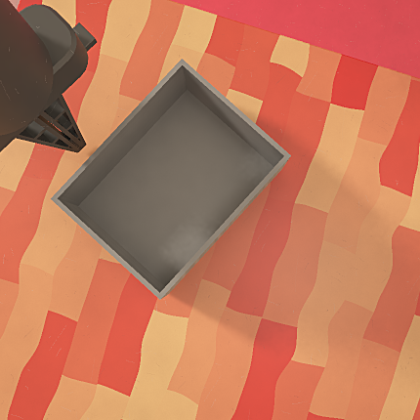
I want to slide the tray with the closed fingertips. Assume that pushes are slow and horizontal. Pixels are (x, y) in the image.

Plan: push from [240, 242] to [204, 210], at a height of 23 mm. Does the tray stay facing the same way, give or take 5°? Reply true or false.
true
